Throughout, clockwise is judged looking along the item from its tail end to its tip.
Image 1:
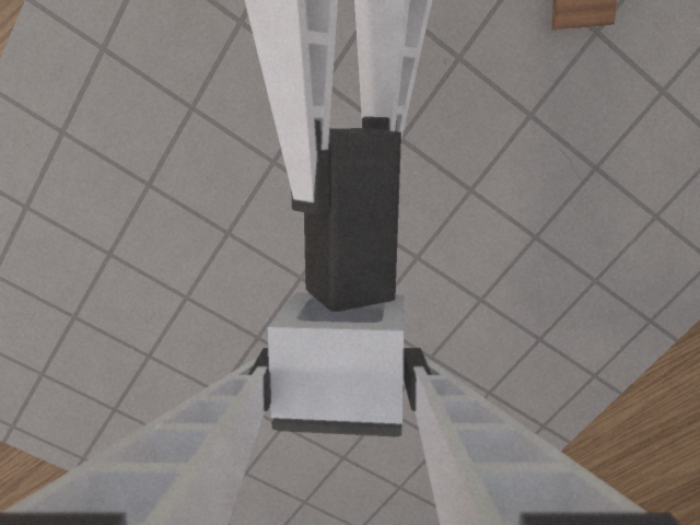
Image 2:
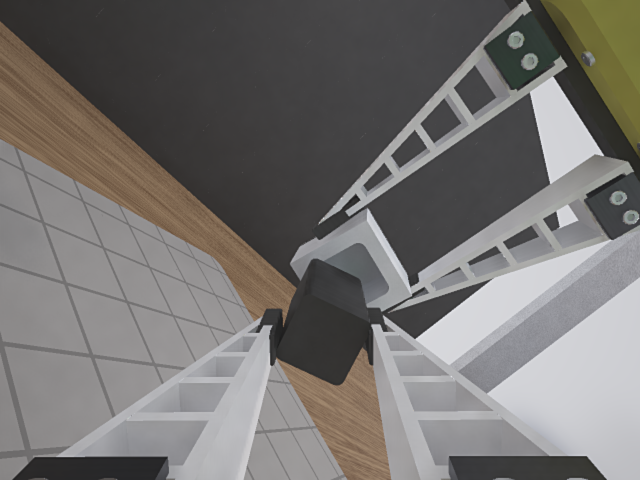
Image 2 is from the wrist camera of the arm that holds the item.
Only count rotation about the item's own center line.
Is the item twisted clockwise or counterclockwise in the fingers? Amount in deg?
Clockwise, 27°
